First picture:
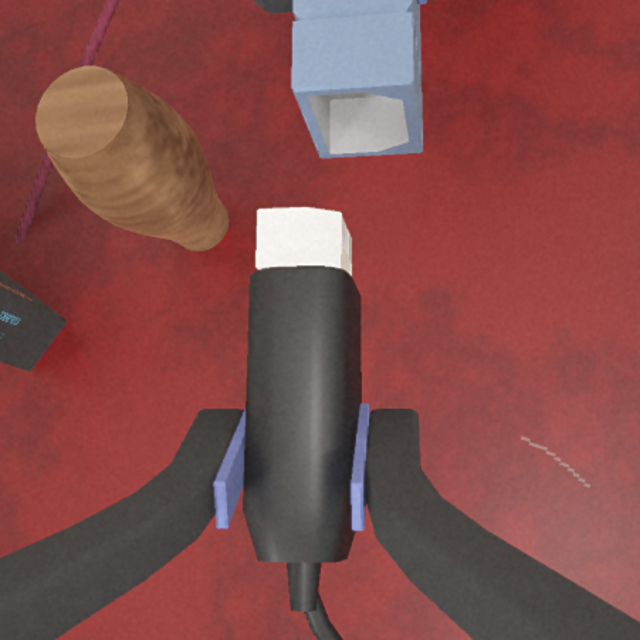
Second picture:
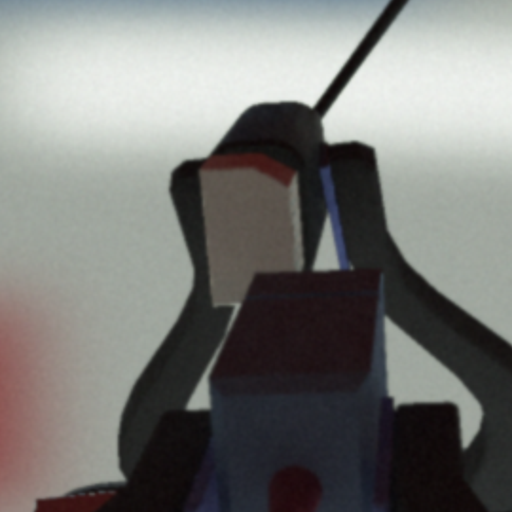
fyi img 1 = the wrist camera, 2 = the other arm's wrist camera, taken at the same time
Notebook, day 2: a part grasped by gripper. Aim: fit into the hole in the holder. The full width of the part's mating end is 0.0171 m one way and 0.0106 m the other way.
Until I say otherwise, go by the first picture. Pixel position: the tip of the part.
[308, 226]

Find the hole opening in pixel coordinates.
[362, 124]

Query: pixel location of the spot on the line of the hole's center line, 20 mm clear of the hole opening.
[363, 276]

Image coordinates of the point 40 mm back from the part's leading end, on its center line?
[304, 527]

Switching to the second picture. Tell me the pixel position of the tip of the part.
[250, 237]

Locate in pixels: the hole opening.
[324, 356]

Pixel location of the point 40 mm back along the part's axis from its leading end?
[283, 165]

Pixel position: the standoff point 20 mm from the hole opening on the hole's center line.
[335, 302]

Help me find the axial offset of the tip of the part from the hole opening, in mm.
9.1 mm

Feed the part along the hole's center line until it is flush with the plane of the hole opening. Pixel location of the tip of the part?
[239, 257]

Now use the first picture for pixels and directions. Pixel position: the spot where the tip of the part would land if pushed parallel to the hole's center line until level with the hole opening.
[309, 165]

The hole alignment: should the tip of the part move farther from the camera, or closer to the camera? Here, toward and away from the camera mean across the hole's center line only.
closer

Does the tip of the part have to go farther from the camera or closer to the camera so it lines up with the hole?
closer

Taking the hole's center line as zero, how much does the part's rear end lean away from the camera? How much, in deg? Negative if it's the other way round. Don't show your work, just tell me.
1.1

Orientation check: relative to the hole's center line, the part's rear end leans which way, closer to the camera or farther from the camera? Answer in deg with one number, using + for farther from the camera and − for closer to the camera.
1.1

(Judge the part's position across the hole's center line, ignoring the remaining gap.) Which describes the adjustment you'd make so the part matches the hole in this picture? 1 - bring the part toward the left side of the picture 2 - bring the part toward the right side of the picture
2

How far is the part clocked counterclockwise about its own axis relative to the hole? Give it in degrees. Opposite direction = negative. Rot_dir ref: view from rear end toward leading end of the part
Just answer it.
-0.4
